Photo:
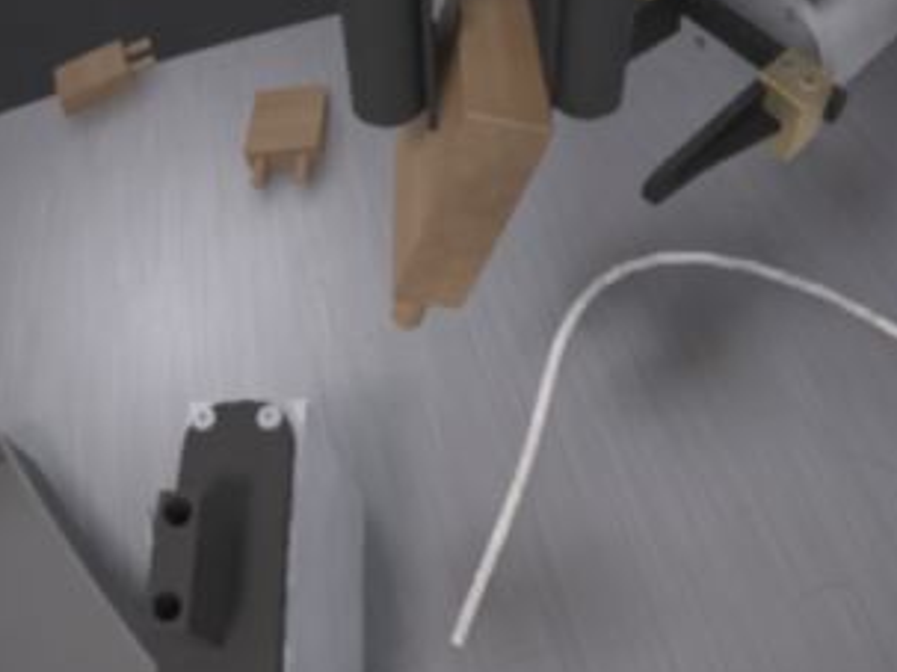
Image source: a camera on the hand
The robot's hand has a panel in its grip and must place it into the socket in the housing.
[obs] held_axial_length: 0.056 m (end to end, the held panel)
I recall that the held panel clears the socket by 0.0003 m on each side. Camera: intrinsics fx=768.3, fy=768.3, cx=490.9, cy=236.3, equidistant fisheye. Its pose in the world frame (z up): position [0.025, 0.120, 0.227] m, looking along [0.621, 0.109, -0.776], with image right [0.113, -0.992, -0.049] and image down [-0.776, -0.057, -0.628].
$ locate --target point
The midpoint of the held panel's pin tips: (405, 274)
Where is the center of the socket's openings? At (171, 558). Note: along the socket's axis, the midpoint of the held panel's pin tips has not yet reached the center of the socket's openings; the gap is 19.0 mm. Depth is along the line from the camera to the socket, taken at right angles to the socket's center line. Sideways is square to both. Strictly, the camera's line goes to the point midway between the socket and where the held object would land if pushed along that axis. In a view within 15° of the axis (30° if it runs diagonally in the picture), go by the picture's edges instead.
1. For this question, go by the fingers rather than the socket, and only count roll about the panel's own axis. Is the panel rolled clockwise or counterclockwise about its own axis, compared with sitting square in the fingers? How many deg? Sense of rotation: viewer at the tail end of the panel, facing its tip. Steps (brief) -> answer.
Across its tip, its midline runs from (391, 272) to (419, 276)
Square in the fingers, that would run from (391, 272) to (419, 276)
So it's rolled about 0°
Answer: 0 degrees
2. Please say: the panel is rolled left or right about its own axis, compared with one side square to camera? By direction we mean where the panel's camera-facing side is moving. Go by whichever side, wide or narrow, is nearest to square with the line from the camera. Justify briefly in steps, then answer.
Across its tip, its midline runs from (391, 272) to (419, 276)
Square to the camera, that would run from (391, 269) to (419, 280)
So it's rolled about 18° right
Answer: Right
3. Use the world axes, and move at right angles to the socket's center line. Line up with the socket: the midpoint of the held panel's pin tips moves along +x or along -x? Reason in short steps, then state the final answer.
Move right ≈ -66.4 mm, along [0.69, -0.73, 0.00]
Move to the far side ≈ -13.9 mm, along [0.73, 0.69, 0.00]
x: -66.4 × 0.69 + -13.9 × 0.73 = -56.0 mm
Answer: -x
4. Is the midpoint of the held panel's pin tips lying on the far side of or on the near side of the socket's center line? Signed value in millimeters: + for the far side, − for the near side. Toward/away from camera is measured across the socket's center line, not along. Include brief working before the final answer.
Tip at (405, 274), socket at (171, 558)
Gap along the axis ≈ 19.0 mm
Pushed straight in, it lands at (418, 329)
Its miss has a component of 62.9 px to the far side
Scale that way ≈ 4.53 px/mm
Offset = 62.9 / 4.53 = 13.9 mm
Answer: 13.9
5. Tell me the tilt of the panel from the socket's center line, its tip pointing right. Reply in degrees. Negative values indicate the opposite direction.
-17
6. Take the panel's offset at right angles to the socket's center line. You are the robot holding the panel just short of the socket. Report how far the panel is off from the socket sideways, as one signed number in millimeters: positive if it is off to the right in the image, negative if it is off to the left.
+66.4 mm
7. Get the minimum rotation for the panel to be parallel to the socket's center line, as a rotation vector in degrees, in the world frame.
[-21, -3, 0]
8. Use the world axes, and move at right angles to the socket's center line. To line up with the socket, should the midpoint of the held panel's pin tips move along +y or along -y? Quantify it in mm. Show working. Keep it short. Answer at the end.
Move right ≈ -66.4 mm, along [0.69, -0.73, 0.00]
Move to the far side ≈ -13.9 mm, along [0.73, 0.69, 0.00]
y: -66.4 × -0.73 + -13.9 × 0.69 = 38.9 mm
Answer: +y, 38.9 mm
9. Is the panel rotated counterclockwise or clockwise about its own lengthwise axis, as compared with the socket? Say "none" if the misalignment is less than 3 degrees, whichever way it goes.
none
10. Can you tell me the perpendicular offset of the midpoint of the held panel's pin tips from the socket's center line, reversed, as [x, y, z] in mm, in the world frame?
[-55.8, 38.6, 0.0]
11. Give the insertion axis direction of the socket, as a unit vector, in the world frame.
[0.00, 0.00, -1.00]
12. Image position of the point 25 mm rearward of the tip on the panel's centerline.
(440, 186)
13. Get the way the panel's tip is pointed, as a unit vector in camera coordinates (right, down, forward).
[-0.31, 0.61, 0.73]
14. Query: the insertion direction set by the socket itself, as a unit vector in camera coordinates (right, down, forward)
[0.05, 0.63, 0.78]
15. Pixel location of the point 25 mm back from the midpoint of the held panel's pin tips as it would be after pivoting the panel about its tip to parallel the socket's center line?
(384, 183)
